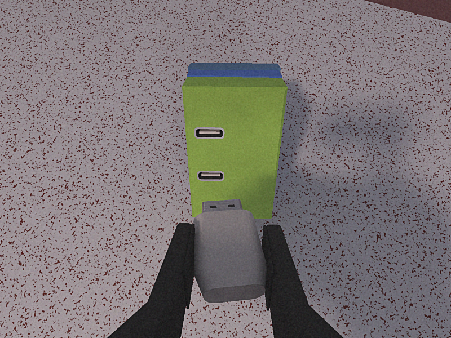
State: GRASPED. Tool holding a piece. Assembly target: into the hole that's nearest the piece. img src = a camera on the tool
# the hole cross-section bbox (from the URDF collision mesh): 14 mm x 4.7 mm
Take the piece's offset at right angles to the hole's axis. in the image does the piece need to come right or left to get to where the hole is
left

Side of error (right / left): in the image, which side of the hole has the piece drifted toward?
Right

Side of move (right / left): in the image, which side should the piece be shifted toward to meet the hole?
Left

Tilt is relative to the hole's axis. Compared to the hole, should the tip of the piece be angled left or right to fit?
Right.

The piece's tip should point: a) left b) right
b

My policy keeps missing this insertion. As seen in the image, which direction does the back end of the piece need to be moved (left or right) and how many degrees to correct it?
Left, 8 degrees

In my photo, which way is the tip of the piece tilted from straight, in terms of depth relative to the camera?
Toward the camera

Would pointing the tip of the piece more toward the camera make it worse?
Yes

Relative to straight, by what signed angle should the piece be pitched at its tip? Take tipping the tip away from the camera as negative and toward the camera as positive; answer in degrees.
-2°

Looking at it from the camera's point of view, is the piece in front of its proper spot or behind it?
front

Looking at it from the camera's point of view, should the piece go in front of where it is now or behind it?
behind

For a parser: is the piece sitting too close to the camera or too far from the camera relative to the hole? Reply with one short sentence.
It is too close to the camera.
